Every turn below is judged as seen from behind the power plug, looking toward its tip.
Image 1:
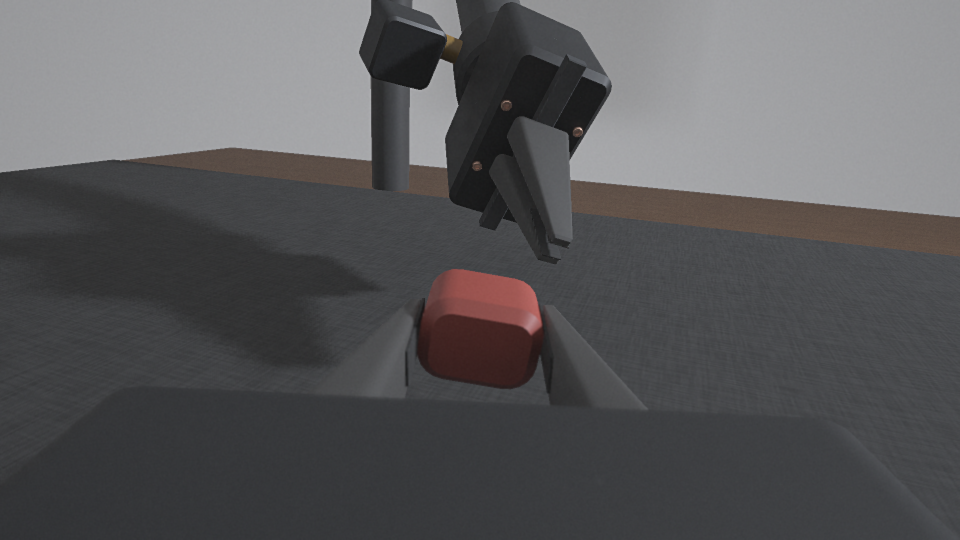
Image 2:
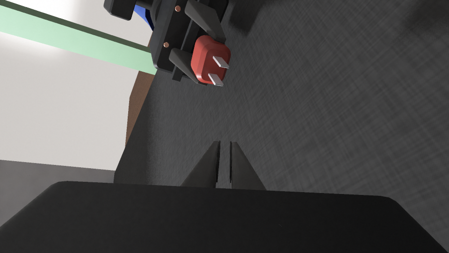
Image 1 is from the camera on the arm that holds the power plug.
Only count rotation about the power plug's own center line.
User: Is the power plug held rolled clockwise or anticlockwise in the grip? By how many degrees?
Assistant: clockwise, 8°
